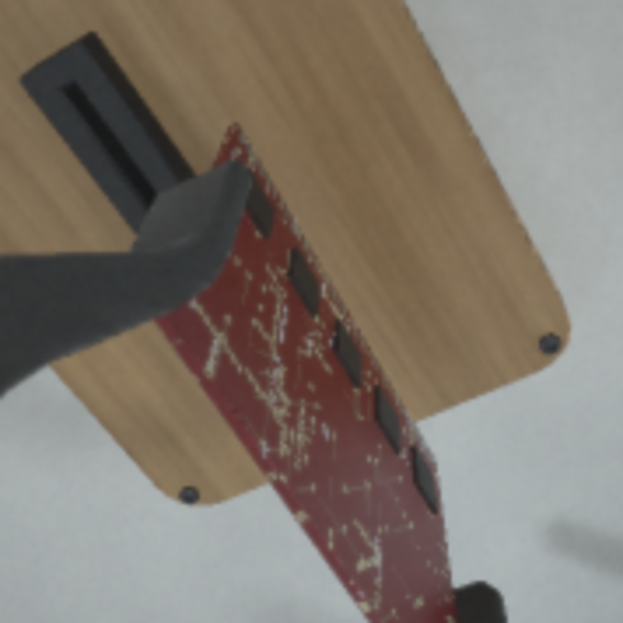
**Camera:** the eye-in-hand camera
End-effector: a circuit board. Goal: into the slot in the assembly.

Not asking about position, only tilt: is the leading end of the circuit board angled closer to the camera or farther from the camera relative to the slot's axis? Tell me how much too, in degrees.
1 deg farther
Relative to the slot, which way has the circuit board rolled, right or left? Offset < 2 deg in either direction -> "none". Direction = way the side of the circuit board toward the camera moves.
right
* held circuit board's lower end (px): (342, 309)
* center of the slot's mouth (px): (203, 271)
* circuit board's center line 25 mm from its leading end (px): (341, 405)
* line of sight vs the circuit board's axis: 32 deg
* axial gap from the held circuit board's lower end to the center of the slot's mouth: 4 mm
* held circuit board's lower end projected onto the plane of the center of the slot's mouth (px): (343, 297)
